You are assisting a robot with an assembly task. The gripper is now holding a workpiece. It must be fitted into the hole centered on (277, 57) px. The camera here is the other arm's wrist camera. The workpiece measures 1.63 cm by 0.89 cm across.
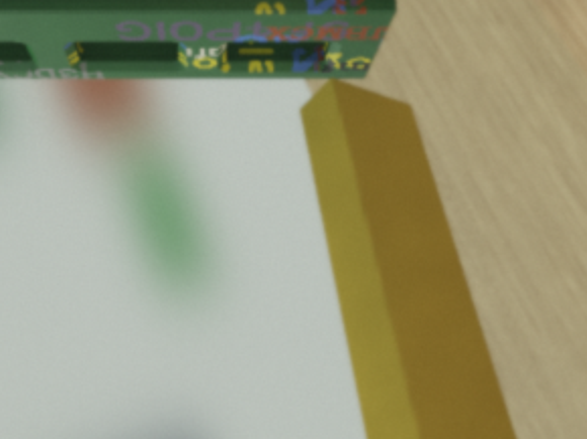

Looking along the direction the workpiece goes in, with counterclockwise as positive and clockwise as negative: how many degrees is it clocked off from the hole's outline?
-31°

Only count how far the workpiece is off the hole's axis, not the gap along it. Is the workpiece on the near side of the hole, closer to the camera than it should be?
Yes

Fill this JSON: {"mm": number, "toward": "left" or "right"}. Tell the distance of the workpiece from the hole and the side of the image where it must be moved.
{"mm": 12.0, "toward": "left"}

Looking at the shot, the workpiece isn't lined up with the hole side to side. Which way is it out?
Right

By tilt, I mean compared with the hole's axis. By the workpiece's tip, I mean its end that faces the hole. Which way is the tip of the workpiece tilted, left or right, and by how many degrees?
Left, 7 degrees

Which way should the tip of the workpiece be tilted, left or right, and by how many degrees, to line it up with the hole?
Right, 7 degrees

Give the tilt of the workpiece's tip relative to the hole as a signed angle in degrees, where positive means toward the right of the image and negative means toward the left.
-7°

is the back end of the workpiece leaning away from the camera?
no

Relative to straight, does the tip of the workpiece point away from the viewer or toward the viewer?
away

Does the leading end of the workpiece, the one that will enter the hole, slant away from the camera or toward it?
away
